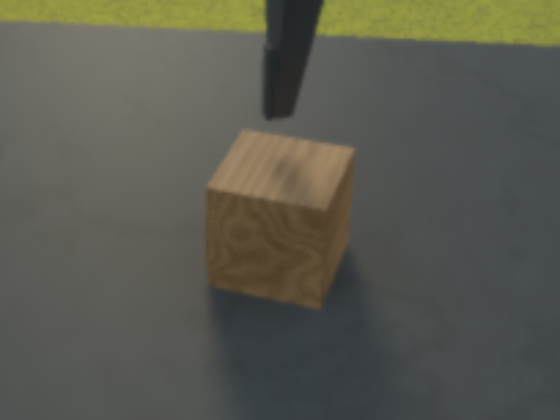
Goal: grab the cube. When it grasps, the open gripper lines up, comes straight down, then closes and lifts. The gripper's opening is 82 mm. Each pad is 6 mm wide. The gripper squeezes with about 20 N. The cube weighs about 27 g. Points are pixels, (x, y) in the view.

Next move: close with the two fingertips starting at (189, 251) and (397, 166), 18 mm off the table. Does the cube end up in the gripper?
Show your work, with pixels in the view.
Way in: clear.
The fingers overlap it by 18 mm from their tips.
Width at the pads: 44 mm
Once gripped, the pads press on it about 25° from head-on.
Weight: about 27 g
Center of mass: (280, 217), 1 mm horizontally from the middle of where it's gripped
The pads can hold that.
Answer: Yes
